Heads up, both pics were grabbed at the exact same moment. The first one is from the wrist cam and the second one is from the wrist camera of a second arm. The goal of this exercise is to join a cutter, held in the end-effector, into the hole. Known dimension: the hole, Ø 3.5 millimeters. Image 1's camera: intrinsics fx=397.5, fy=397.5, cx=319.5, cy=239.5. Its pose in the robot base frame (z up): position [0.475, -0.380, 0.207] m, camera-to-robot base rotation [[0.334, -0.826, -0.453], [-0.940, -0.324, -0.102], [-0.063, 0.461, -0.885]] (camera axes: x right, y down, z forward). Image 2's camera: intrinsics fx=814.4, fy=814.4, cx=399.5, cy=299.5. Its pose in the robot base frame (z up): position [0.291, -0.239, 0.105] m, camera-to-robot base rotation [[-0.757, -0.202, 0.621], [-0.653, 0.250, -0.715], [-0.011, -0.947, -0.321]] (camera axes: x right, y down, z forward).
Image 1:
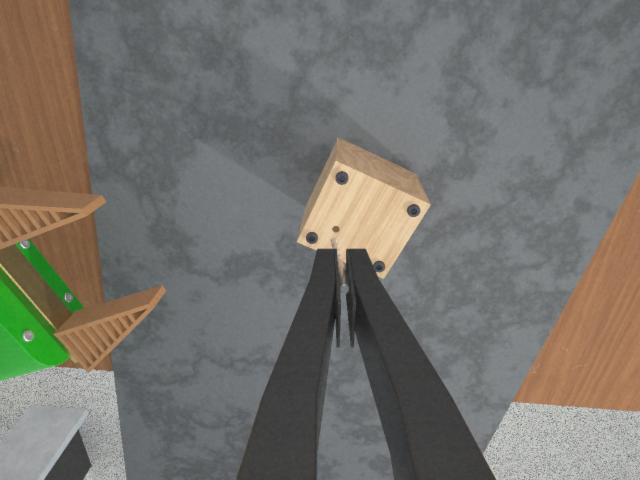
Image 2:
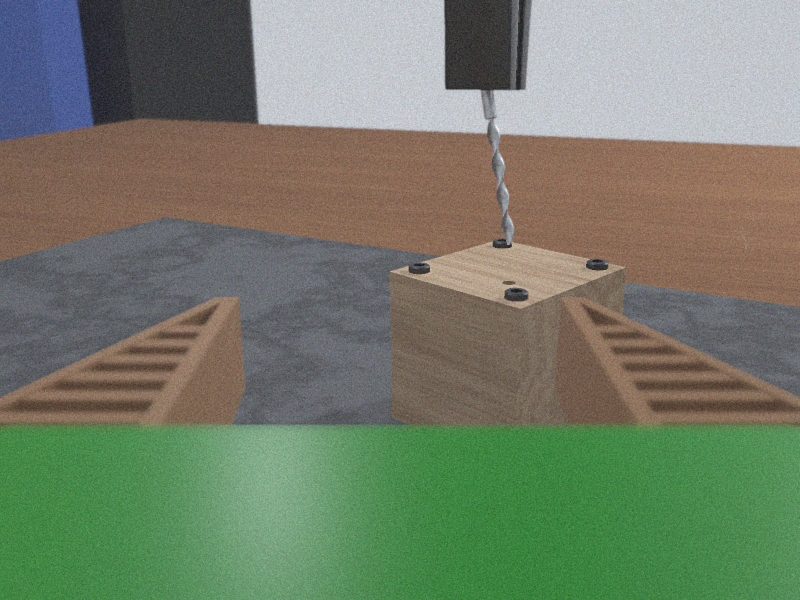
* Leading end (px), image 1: (333, 239)
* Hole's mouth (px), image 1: (335, 229)
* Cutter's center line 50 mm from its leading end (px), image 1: (343, 282)
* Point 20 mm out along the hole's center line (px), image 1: (334, 250)
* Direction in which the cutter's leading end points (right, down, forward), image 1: [-0.02, -0.27, 0.96]
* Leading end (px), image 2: (509, 243)
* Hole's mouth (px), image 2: (508, 282)
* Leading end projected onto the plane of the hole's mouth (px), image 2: (508, 283)
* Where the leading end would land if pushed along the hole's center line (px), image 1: (334, 229)
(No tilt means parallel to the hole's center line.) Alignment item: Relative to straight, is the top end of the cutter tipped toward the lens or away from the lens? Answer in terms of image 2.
The top end is tipped 8° away from the lens.
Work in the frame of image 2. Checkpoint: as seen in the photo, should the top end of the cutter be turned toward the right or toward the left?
right
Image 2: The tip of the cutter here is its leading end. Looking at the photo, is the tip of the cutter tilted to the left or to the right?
To the right.
